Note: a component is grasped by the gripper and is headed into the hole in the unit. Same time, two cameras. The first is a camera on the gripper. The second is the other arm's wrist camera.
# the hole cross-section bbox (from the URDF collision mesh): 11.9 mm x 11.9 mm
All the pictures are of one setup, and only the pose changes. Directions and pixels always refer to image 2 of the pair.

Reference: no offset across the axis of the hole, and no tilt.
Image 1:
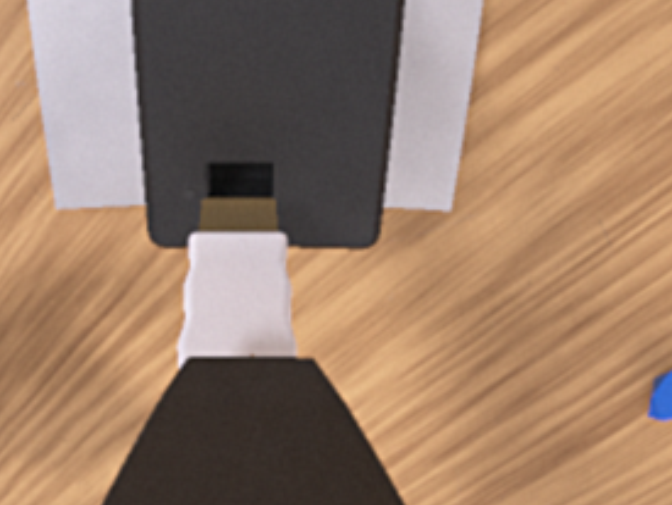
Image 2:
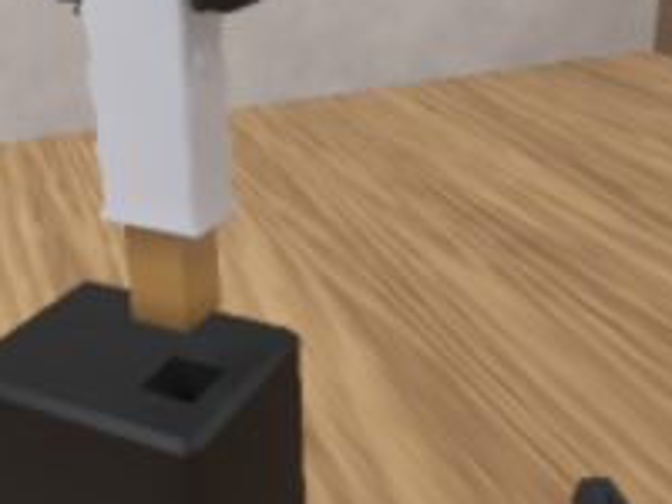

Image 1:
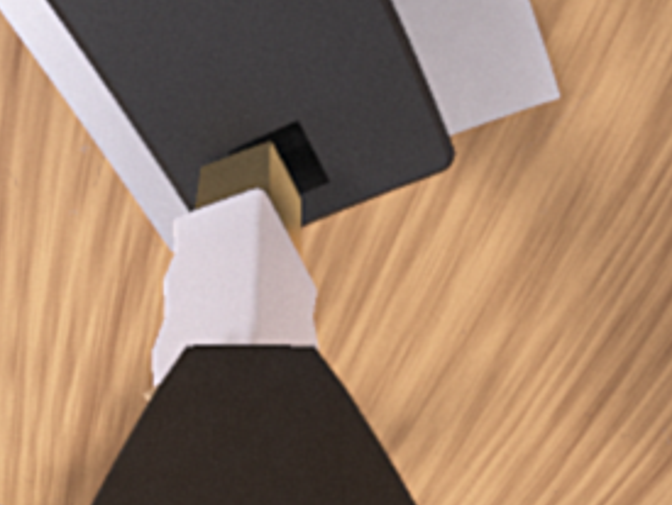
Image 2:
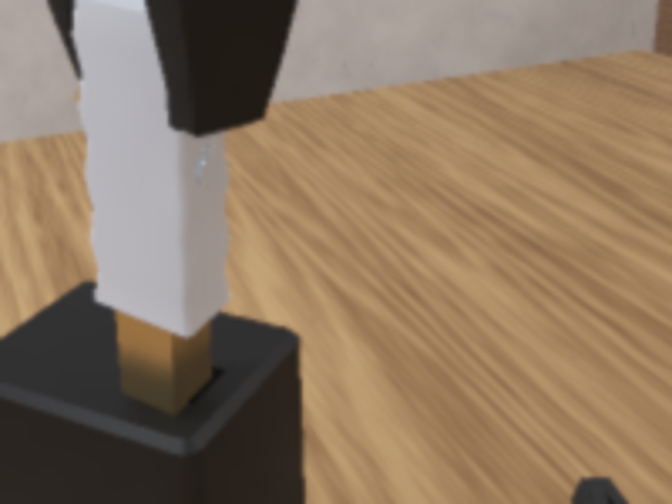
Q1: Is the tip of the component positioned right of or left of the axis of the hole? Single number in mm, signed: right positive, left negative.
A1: -3.0
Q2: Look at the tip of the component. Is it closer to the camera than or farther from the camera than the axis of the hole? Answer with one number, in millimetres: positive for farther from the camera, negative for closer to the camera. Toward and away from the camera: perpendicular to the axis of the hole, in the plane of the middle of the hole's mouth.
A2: -3.7
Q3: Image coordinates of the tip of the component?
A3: (167, 386)
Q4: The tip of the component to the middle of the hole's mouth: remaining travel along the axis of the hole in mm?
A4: 1.3 mm

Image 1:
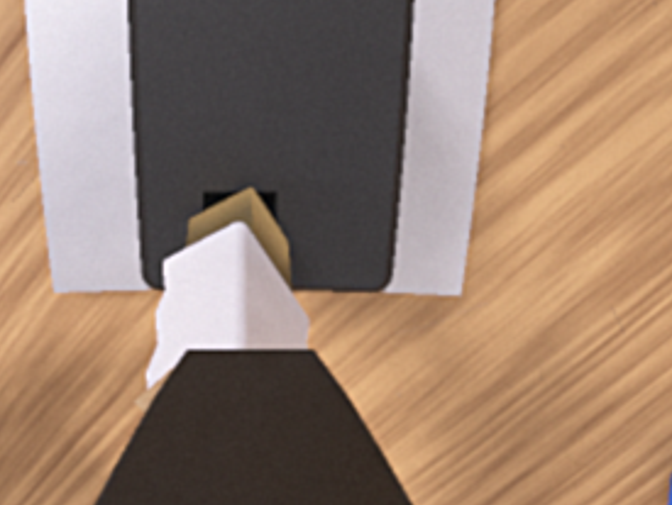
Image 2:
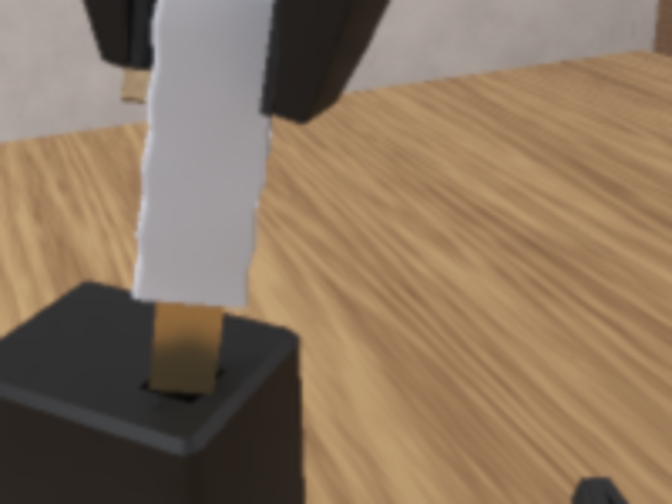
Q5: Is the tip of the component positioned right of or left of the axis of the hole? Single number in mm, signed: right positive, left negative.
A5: -0.1
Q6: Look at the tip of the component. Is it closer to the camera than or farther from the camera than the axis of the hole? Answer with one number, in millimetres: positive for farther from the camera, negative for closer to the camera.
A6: -0.2
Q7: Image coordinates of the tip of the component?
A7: (182, 373)
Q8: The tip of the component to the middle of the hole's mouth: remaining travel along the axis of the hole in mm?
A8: 1.4 mm

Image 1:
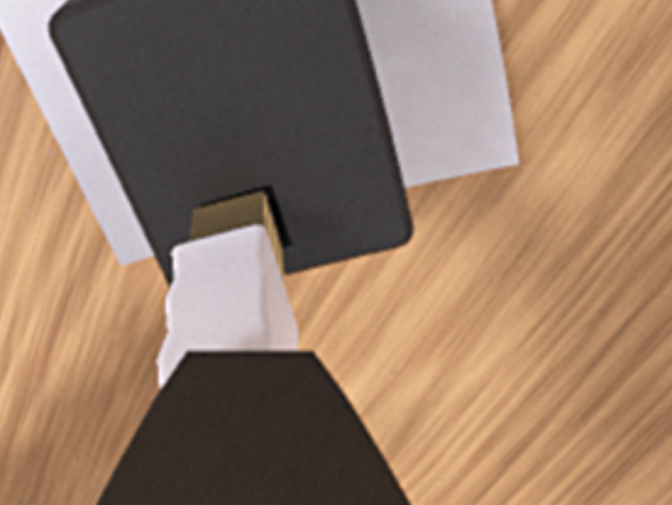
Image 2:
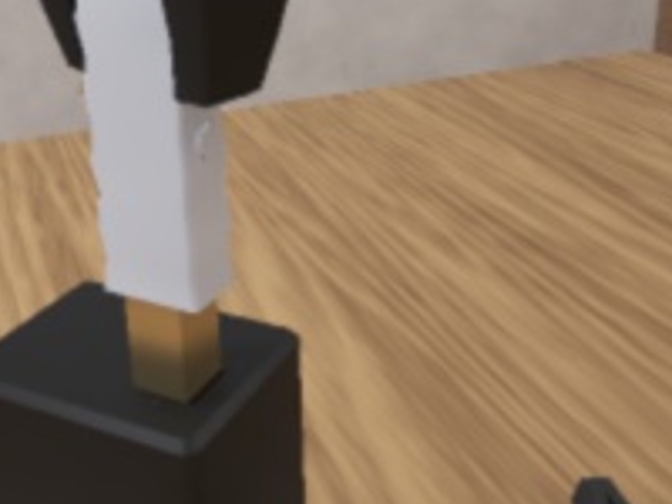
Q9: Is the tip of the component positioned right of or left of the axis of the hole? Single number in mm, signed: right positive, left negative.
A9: -0.9
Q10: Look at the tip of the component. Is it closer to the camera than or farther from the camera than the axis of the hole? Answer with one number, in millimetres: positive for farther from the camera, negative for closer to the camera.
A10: -1.1
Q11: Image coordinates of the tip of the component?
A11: (178, 379)
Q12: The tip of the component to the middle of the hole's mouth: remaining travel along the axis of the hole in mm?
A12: 0.7 mm

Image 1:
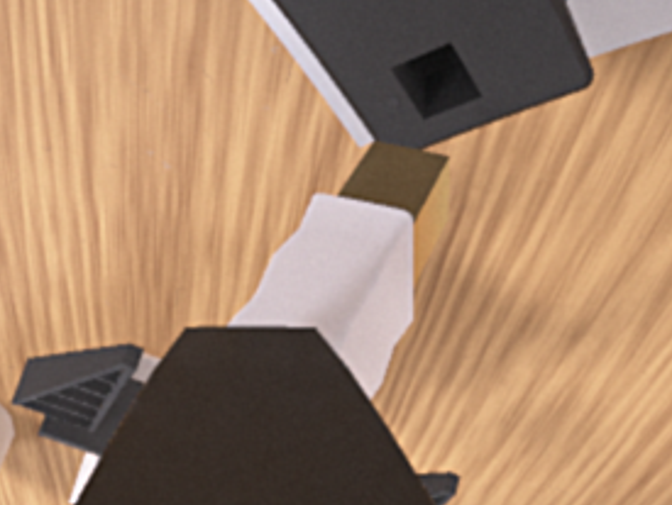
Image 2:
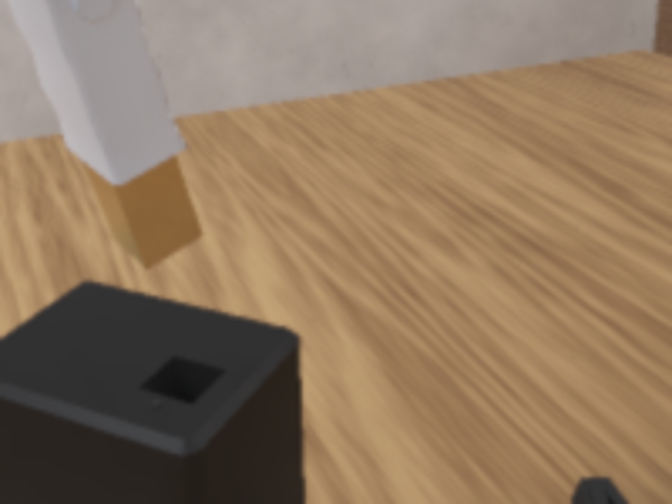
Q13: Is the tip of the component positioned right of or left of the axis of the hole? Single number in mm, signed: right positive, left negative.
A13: -2.1
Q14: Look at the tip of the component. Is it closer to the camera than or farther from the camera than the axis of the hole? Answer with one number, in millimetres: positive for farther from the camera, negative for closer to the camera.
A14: -3.1
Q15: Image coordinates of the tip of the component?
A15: (159, 240)
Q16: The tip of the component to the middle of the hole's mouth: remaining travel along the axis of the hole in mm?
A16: 29.7 mm

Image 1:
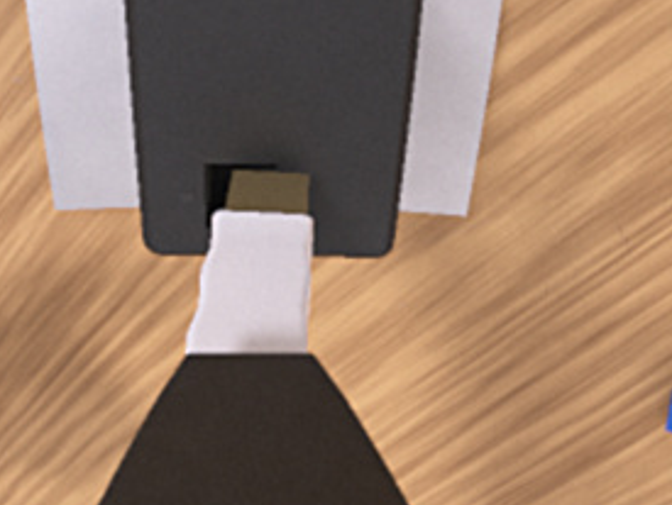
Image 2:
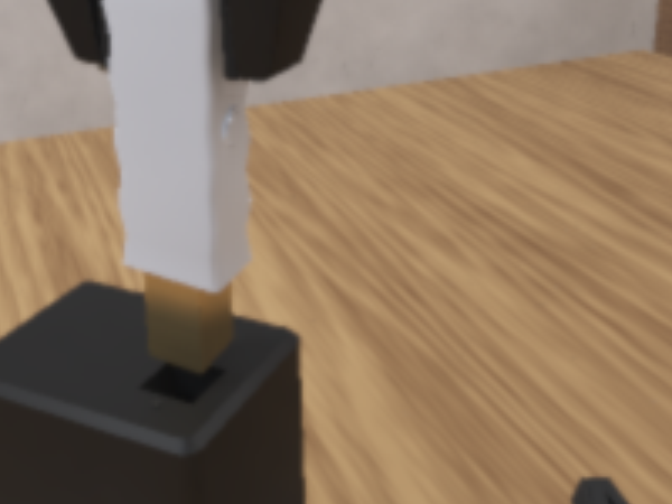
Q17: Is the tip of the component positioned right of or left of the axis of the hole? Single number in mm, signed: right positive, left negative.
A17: 2.0
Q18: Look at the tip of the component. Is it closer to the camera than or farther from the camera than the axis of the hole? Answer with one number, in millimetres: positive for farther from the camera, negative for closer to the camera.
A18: 4.2
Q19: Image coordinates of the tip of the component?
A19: (191, 348)
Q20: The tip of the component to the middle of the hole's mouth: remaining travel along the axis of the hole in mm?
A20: 3.6 mm
